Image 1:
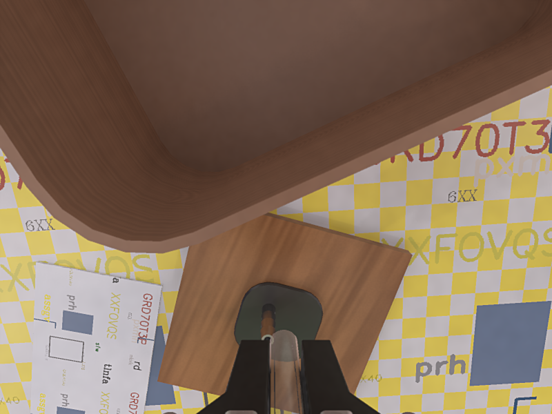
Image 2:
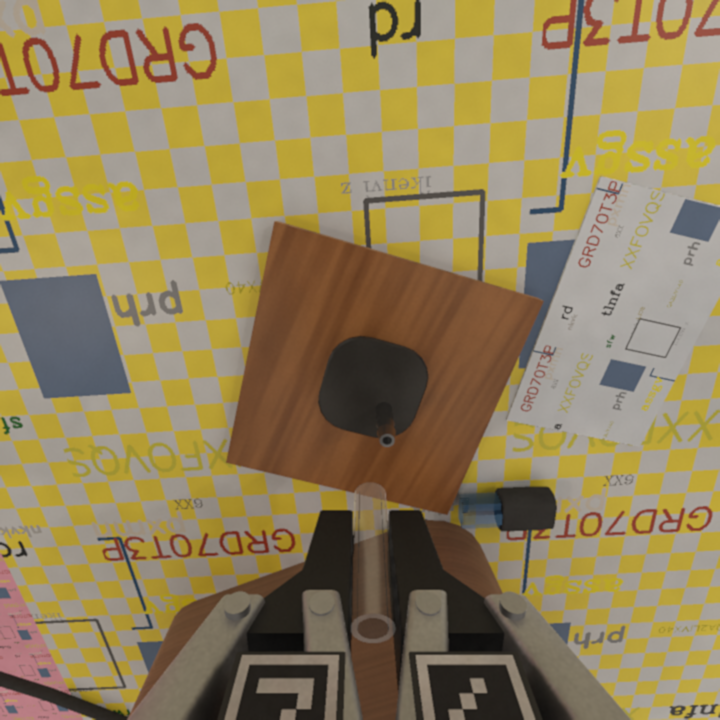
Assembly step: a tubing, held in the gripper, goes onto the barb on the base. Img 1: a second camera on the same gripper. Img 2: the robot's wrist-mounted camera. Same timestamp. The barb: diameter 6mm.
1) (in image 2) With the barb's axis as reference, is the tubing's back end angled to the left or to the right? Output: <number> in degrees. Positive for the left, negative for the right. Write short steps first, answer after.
Leading end at (370, 494)
30 mm back along its center line: (372, 590)
If it were straight, that would be at (372, 585)
The difference has a component of 1.0 px to the left
At about 4.61 px/mm, that's 1.0 / 4.61 = 0.2 mm
Its back end leans asin(0.2 / 30) = 0° that way
=> 0

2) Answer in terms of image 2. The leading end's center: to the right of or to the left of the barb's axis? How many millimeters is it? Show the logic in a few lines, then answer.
Leading end at (370, 494), barb at (387, 440)
Gap along the axis ≈ 13.5 mm
Pushed straight on, it lands at (369, 465)
Its miss has a component of 19.5 px to the left
Scale that way ≈ 3.21 px/mm
Offset = 19.5 / 3.21 = 6.1 mm
=> 6.1 mm left

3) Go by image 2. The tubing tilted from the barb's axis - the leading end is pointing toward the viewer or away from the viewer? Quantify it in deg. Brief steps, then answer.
Leading end at (370, 494)
30 mm back along its center line: (372, 590)
If it were straight, that would be at (372, 585)
The difference has a component of 4.6 px away from the viewer
At about 3.41 px/mm, that's 4.6 / 3.41 = 1.3 mm
Its back end leans asin(1.3 / 30) = 2° that way, so its leading end points toward the viewer
=> 2° toward

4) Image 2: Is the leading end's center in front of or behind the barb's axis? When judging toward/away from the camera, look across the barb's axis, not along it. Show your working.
Image 2: leading end at (370, 494), barb at (387, 440)
Image 1: leading end at (283, 341), barb at (267, 340)
Let g be the gap along the axis, d the offset away from image 2's camera, and s the offset to the right in image 2
s ≈ -6.1 mm
In image 2 it looks 14.4 mm out along the axis: 0.53 g + 0.85 d + 0.04 s = 14.4
In image 1 it looks 0.4 mm out along the axis: 0.59 g - 0.8 d + 0.08 s = 0.4
Solving: g = 13.5 mm, d = 8.8 mm
=> behind

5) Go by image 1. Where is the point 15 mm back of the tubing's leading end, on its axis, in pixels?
(285, 372)

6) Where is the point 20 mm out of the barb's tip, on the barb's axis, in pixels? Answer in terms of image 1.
(266, 379)

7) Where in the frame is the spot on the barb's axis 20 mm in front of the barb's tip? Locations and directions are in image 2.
(391, 481)

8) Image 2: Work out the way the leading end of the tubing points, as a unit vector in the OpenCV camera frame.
[0.01, -0.39, 0.92]

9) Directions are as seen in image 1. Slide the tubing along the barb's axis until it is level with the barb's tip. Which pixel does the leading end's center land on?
(282, 318)

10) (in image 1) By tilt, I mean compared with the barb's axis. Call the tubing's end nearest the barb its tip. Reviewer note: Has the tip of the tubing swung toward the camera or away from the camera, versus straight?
The tip has swung 3° away from the camera.

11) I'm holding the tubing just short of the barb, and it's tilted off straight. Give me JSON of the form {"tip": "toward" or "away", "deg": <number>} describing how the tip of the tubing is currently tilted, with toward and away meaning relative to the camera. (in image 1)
{"tip": "away", "deg": 3}
